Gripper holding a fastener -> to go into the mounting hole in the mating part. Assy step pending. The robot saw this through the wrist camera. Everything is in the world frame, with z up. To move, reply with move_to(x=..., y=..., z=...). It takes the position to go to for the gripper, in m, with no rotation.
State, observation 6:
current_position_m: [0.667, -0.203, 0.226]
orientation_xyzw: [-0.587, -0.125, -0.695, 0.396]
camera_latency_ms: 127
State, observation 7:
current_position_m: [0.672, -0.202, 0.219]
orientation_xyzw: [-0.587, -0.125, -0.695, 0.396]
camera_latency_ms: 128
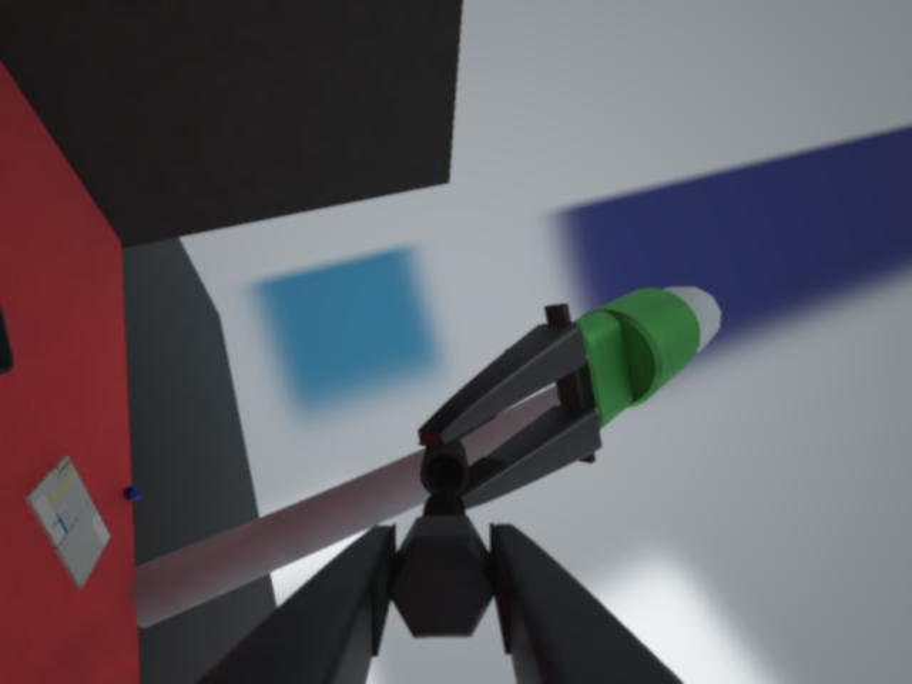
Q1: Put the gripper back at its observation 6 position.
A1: move_to(x=0.667, y=-0.203, z=0.226)
